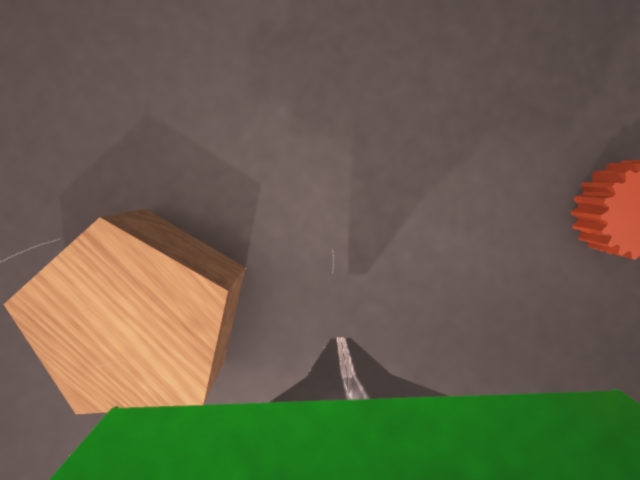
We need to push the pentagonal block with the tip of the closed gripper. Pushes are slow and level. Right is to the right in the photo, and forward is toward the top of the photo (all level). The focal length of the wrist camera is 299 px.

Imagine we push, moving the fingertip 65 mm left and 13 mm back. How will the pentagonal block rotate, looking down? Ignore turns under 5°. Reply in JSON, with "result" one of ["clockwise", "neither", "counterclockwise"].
{"result": "clockwise"}
